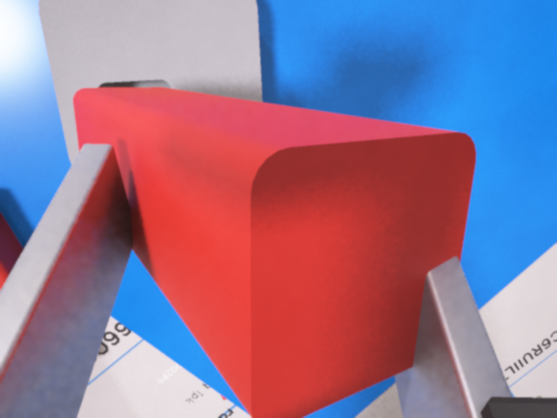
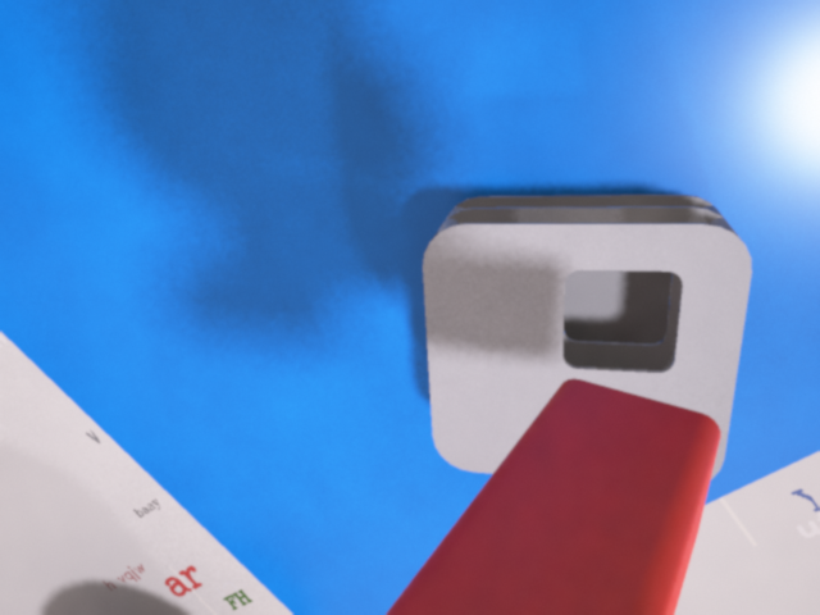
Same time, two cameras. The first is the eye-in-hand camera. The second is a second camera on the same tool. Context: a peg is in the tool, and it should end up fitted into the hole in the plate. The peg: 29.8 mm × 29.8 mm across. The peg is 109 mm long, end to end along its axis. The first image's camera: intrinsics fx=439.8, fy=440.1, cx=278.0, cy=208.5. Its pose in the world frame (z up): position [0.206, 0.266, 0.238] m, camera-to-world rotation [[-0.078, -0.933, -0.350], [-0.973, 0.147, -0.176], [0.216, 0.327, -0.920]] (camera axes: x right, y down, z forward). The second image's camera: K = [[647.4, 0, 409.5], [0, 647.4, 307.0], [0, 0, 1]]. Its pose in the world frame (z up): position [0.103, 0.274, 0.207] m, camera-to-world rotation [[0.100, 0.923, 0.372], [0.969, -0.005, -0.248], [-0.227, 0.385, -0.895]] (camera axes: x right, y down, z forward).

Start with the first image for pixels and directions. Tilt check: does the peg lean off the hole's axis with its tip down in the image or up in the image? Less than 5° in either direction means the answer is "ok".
ok

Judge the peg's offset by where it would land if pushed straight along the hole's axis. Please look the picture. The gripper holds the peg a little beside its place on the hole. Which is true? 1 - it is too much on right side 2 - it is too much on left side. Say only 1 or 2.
1

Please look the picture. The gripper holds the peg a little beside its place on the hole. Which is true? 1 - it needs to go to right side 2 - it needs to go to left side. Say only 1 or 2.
2

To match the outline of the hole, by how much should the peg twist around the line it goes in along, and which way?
Anticlockwise, 4°.

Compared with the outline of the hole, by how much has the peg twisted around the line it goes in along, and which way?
Clockwise, 4°.

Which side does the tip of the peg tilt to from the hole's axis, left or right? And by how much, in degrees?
19° left

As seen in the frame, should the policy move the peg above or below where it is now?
Below

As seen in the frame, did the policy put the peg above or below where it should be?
Above

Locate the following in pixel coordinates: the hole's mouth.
(138, 117)

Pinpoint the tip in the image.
(130, 137)

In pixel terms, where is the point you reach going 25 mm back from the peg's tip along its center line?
(153, 150)

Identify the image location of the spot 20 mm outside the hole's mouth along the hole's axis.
(134, 124)

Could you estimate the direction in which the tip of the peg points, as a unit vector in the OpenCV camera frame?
[-0.52, -0.27, 0.81]

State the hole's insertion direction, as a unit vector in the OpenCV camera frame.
[-0.22, -0.33, 0.92]

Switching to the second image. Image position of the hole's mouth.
(620, 322)

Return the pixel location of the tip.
(627, 460)

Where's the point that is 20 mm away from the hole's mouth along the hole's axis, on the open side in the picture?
(625, 354)

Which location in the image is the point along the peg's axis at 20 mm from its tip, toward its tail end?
(595, 523)

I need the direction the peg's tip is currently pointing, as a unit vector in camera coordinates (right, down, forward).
[0.53, -0.36, 0.77]

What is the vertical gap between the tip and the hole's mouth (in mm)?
62.2

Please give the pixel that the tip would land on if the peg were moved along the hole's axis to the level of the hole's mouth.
(610, 328)

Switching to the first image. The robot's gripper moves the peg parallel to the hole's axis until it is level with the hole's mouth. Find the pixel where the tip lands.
(143, 112)

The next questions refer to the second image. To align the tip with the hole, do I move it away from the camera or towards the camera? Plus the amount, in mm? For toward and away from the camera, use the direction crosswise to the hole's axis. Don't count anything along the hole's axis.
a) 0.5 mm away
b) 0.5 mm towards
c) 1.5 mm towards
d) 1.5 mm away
c

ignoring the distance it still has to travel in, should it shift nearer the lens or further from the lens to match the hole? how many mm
nearer the lens, 1.5 mm
